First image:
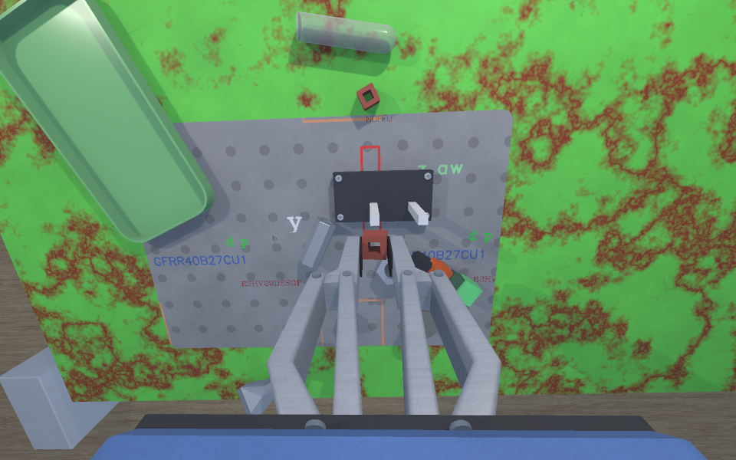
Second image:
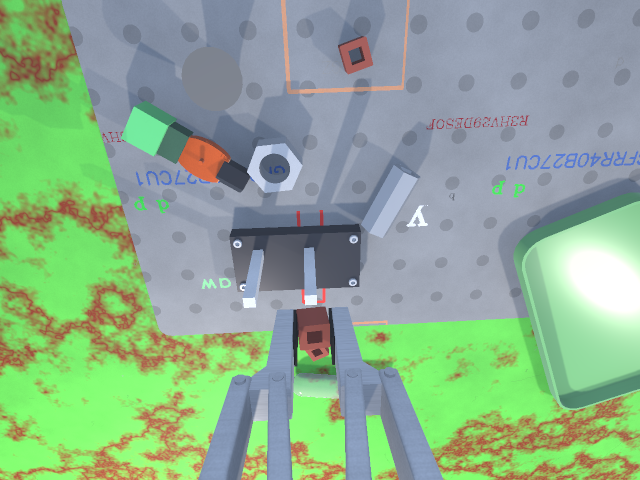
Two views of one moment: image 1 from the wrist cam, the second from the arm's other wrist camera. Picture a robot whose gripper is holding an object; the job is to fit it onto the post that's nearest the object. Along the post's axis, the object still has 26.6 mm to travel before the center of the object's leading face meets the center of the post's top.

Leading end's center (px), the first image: [375, 240]
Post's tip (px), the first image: [374, 221]
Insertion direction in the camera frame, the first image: [0.03, -0.28, 0.96]
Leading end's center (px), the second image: [311, 319]
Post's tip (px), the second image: [310, 300]
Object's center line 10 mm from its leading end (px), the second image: [313, 331]
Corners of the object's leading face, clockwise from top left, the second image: [295, 308], [325, 305], [326, 328], [297, 332]
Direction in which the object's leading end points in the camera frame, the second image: [-0.14, -0.46, 0.87]
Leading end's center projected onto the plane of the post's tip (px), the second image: [310, 290]
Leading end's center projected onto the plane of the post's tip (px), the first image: [375, 230]
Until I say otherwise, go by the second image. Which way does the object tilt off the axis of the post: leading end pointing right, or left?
Left
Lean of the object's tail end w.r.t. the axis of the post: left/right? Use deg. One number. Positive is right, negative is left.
6
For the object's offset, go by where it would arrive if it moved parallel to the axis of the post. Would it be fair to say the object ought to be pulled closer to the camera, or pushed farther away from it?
pushed
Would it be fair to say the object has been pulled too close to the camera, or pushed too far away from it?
pulled
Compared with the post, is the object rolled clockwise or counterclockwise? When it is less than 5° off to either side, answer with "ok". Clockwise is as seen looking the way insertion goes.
ok
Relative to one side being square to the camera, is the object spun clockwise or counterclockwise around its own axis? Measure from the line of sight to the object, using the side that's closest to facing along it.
Clockwise
